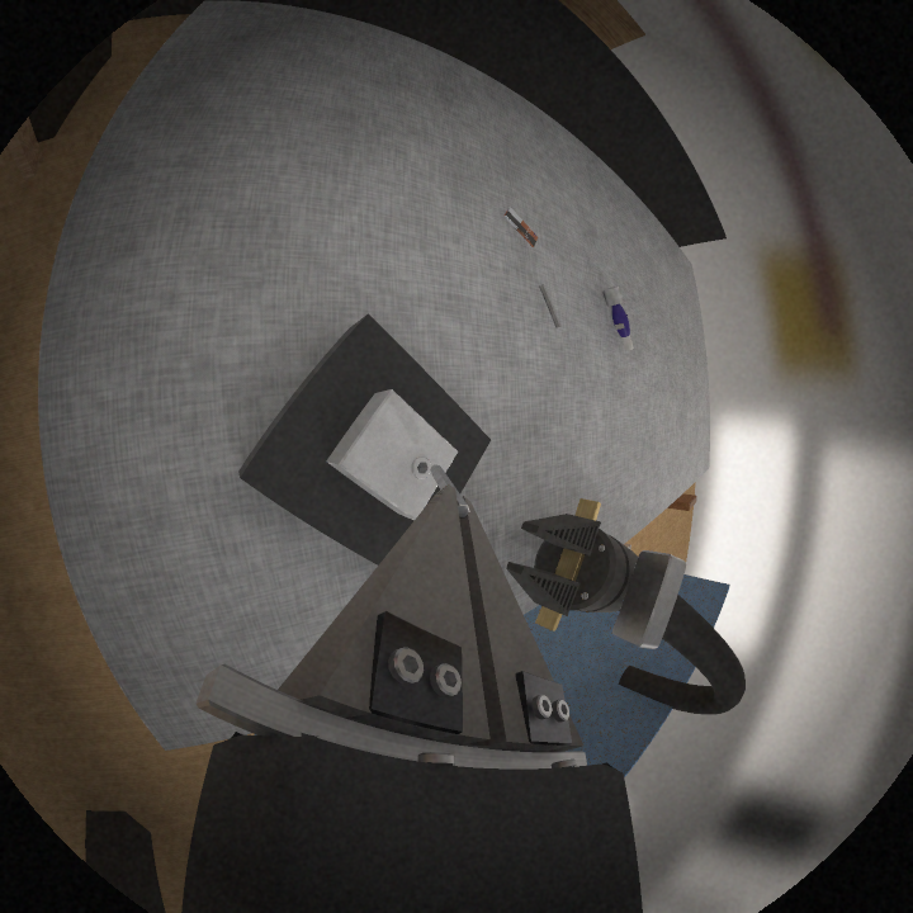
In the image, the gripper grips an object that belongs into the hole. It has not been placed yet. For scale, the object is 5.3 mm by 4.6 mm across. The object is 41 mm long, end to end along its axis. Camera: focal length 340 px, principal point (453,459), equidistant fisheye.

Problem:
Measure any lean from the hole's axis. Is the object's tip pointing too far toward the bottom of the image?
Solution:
No
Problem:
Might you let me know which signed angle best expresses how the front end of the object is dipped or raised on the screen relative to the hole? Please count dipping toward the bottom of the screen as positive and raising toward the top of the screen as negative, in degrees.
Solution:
-16°
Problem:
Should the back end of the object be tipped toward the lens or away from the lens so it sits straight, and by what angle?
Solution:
Away from the lens, 20°
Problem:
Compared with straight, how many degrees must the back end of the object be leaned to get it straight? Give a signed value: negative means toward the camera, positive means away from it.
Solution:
+20°
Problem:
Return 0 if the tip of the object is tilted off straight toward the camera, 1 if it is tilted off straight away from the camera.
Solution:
1
